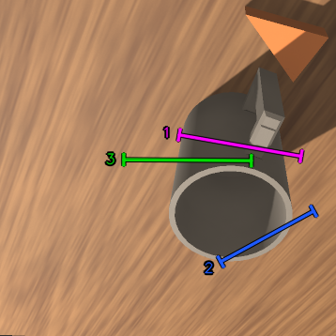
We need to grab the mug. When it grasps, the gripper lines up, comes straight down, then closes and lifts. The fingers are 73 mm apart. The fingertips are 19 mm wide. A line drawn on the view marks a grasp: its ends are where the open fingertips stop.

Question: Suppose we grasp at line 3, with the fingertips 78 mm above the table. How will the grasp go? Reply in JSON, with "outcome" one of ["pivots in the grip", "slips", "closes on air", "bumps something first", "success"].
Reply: {"outcome": "bumps something first"}
